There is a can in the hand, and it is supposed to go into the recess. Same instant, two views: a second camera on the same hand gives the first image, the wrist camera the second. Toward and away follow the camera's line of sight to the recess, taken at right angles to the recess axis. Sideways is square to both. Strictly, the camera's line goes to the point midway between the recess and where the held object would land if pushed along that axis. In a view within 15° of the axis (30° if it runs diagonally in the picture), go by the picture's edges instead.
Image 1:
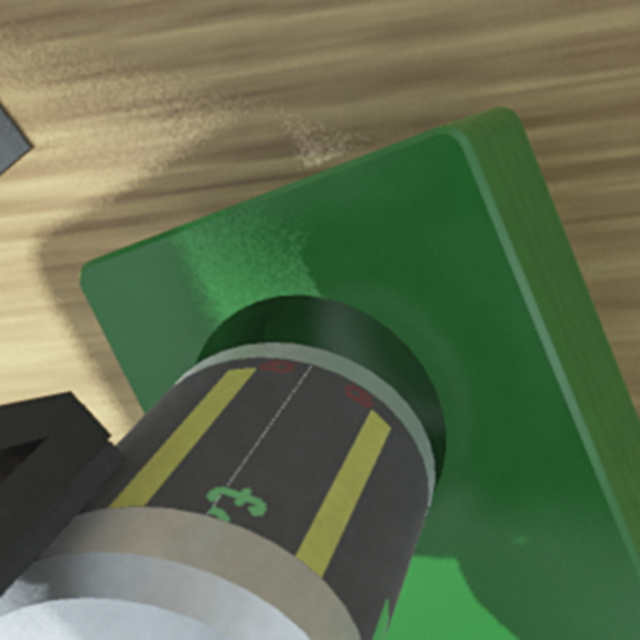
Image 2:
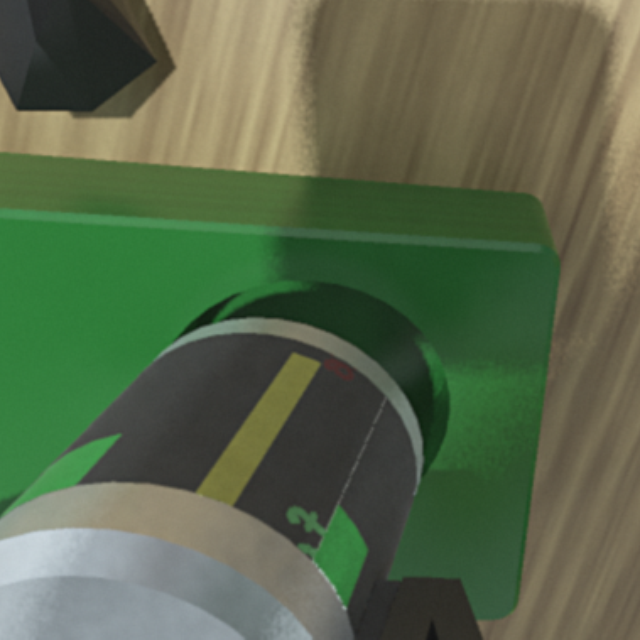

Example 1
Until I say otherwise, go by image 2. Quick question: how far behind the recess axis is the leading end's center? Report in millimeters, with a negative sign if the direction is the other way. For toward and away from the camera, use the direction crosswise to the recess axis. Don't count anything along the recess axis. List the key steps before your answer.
Image 2: leading end at (286, 433), recess at (306, 411)
Image 1: leading end at (303, 452), recess at (315, 424)
Let g be the gap along the axis, d the offset away from image 2's camera, and s the offset to the right in image 2
s ≈ -1.3 mm
In image 2 it looks 2.6 mm out along the axis: 0.54 g + 0.84 d + 0.01 s = 2.6
In image 1 it looks 2.9 mm out along the axis: 0.65 g - 0.6 d - 0.46 s = 2.9
Solving: g = 4.0 mm, d = 0.5 mm
=> 0.5
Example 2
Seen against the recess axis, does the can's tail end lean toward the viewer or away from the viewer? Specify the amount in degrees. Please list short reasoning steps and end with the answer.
If it were straight, the can would be seen about 34° from end-on
It's seen about 42° from end-on
Its tail end leans 42 - 34 = 8° away from the viewer, so its leading end points toward the viewer
=> 8 degrees away
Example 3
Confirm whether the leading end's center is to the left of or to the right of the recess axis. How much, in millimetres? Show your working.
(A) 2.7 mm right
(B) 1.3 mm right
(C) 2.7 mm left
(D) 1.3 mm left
Leading end at (286, 433), recess at (306, 411)
Gap along the axis ≈ 4.0 mm
Pushed straight in, it lands at (293, 412)
Its miss has a component of 11.7 px to the left
Scale that way ≈ 9.22 px/mm
Offset = 11.7 / 9.22 = 1.3 mm
=> D
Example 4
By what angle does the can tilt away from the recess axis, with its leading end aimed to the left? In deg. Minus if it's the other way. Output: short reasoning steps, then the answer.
Leading end at (286, 433)
20 mm back along its center line: (195, 582)
If it were straight, that would be at (237, 569)
The difference has a component of 36.0 px to the left
At about 12.49 px/mm, that's 36.0 / 12.49 = 2.9 mm
Its tail end leans asin(2.9 / 20) = 8° that way, so its leading end points to the right
=> -8
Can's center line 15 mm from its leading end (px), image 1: (240, 556)
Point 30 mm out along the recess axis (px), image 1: (117, 611)
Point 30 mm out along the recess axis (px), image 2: (235, 623)
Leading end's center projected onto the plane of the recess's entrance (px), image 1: (321, 434)
